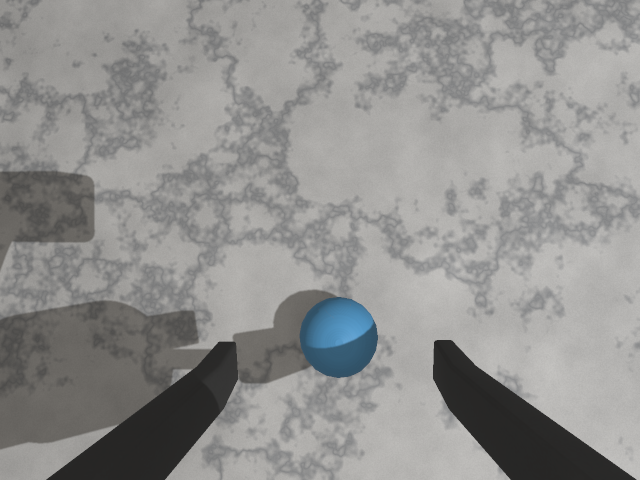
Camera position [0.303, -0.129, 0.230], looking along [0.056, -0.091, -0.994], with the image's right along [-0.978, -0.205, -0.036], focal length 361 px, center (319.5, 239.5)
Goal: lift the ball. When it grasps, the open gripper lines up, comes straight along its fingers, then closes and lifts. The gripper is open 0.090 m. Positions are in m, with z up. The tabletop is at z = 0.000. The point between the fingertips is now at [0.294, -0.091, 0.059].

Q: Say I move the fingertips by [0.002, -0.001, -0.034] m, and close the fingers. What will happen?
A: It's held firmly, and lifts cleanly.

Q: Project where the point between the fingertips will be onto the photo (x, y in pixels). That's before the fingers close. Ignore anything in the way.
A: [330, 344]

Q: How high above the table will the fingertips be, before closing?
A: 0.025 m

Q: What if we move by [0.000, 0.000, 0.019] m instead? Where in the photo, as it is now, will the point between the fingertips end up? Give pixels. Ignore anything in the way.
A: [333, 371]

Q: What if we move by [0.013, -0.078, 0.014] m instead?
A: [340, 184]

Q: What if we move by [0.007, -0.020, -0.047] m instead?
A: [329, 305]

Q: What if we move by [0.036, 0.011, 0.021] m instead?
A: [241, 380]

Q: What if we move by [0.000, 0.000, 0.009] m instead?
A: [334, 365]

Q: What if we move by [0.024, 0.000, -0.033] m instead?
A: [291, 337]

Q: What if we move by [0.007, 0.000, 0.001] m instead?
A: [318, 358]

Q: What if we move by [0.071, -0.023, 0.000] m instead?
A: [197, 279]
